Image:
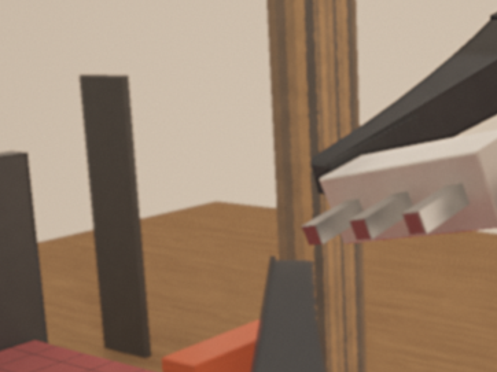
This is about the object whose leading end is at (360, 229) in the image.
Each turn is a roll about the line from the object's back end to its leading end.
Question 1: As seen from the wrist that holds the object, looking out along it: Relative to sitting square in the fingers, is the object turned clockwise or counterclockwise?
Clockwise
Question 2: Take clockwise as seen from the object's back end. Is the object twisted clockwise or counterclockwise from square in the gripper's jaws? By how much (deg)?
13° clockwise
